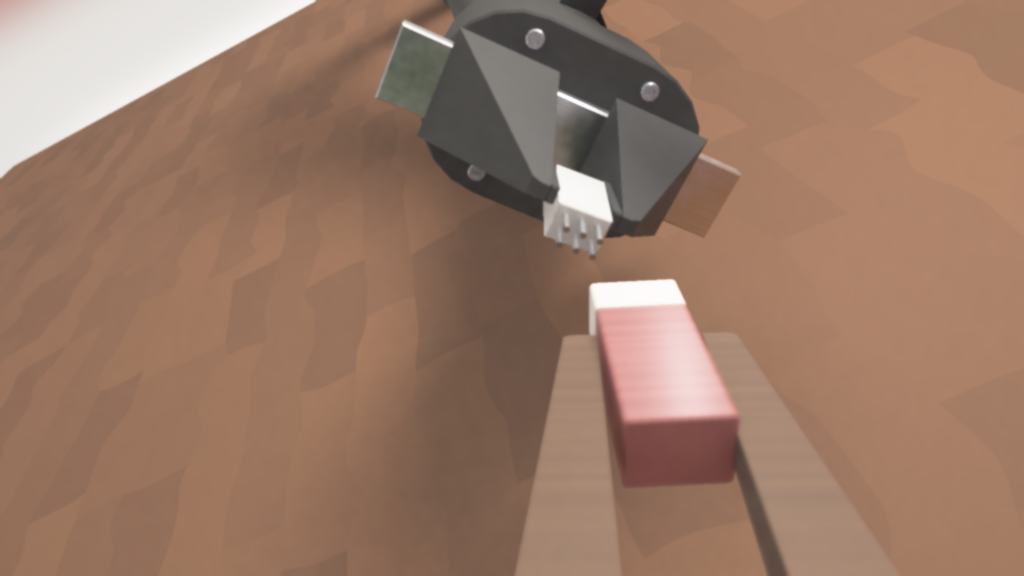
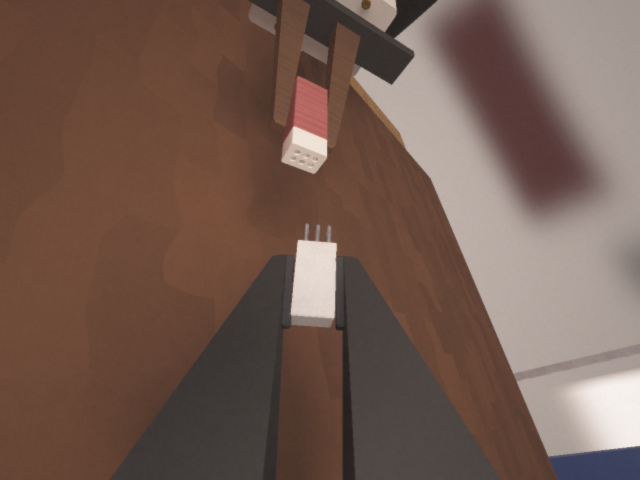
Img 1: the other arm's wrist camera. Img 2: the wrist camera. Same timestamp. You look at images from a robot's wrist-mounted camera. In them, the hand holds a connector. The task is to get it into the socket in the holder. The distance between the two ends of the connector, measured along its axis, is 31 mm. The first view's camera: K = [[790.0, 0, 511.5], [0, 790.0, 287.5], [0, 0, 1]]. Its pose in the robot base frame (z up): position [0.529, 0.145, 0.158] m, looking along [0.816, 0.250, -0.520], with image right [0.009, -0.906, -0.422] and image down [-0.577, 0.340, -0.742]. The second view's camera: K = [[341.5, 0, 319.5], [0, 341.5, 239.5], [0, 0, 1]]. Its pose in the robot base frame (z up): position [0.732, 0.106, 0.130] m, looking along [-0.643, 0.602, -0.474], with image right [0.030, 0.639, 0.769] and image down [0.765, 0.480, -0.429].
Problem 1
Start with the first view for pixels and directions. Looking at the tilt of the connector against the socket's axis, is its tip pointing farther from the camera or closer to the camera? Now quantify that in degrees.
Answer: 1 degree farther
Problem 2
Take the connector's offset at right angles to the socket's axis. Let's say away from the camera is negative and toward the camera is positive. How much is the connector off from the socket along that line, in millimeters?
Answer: +1.9 mm
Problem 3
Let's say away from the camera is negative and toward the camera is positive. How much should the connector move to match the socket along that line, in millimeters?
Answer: -1.9 mm
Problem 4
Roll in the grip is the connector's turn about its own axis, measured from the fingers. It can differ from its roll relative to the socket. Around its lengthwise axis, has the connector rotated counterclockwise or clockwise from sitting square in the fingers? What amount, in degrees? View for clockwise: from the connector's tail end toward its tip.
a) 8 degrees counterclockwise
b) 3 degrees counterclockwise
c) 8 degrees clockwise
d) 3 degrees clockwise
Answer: d
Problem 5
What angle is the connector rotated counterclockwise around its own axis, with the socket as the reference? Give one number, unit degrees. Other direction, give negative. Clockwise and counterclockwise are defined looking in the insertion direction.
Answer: +24
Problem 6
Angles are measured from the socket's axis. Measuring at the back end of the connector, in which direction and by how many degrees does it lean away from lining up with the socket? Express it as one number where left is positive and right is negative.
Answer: -3°
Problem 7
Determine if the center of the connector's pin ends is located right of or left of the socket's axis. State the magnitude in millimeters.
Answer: 5.5 mm left
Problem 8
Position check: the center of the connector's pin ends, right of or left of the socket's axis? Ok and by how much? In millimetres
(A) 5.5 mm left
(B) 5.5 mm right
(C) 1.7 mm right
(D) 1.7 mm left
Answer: A
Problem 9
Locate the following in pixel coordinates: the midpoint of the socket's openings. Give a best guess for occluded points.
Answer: (631, 310)
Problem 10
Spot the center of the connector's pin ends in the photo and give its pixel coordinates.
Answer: (579, 243)
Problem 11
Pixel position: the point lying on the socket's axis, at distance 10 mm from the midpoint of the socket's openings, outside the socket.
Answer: (623, 283)
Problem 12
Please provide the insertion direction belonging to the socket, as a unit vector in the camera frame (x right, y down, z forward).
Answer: [0.02, 0.44, -0.90]
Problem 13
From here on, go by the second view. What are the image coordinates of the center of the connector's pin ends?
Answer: (317, 229)
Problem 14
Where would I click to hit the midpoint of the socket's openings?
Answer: (304, 159)
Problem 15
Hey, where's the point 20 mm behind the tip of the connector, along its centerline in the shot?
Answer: (313, 285)
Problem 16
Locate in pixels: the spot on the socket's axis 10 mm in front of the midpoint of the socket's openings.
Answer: (302, 180)
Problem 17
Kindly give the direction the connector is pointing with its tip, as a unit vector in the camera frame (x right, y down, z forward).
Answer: [0.05, -0.84, 0.55]
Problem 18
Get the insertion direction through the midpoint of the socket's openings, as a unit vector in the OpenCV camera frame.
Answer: [0.02, -0.86, 0.51]
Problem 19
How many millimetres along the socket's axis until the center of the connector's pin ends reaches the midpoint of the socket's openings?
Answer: 27.9 mm
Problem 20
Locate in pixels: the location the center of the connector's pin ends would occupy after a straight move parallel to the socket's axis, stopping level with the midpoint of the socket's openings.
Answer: (319, 164)
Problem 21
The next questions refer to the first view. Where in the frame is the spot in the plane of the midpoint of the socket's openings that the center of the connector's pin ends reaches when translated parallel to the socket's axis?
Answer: (596, 309)
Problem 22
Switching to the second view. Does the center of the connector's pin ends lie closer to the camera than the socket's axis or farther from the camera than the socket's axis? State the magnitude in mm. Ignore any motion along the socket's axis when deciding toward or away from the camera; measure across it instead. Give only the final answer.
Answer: 2.1 mm farther
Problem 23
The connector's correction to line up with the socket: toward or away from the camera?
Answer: Toward
